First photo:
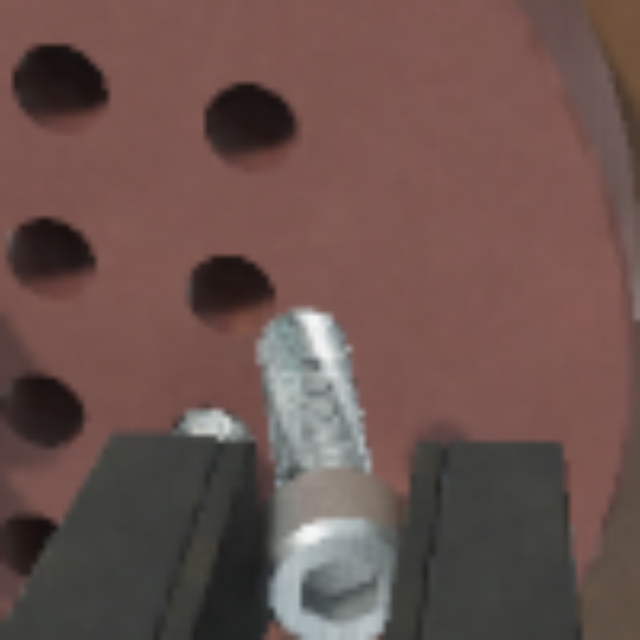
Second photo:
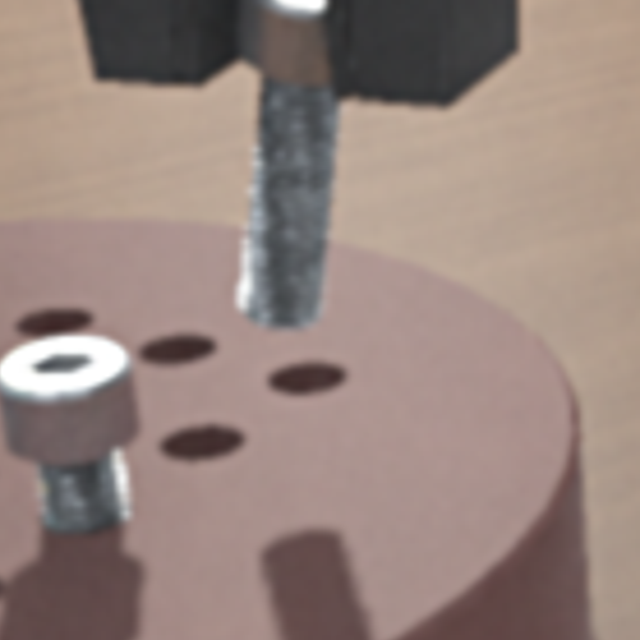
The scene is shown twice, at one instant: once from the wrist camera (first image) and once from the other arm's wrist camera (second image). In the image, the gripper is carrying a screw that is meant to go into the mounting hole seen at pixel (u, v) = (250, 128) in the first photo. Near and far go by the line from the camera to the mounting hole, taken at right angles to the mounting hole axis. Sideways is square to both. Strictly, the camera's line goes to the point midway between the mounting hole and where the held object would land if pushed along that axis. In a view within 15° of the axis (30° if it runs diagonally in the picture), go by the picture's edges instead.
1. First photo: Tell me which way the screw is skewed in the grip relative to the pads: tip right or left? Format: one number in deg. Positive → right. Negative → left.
-13

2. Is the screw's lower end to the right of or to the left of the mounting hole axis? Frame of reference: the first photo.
right

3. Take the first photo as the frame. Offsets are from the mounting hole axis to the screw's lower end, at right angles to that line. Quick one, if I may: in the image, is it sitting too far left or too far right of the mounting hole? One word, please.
right

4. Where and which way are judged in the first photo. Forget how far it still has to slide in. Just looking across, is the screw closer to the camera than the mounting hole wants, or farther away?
farther away

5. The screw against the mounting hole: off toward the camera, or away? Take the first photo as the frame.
away

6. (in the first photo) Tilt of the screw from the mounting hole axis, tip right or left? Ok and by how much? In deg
left, 13 deg

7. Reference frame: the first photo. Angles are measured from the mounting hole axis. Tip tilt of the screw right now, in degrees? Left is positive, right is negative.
+13°

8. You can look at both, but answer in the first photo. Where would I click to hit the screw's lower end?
[302, 345]

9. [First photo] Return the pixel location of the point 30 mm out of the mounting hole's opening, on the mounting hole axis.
[188, 282]

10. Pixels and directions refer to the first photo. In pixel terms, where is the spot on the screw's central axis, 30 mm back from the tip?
[336, 551]

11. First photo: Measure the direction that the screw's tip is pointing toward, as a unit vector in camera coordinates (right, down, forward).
[-0.17, -0.63, 0.76]

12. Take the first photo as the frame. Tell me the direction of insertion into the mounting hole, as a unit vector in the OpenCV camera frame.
[0.05, -0.59, 0.80]

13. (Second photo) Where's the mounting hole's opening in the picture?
[307, 378]

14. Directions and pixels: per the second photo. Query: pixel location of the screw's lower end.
[281, 312]

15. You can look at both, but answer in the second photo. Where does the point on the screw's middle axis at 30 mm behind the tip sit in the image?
[307, 29]

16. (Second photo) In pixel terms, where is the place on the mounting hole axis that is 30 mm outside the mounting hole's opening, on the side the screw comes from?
[277, 104]

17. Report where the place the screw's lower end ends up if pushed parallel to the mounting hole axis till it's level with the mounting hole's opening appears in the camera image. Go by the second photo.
[296, 441]

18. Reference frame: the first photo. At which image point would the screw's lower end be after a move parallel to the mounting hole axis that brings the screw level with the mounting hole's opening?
[323, 273]
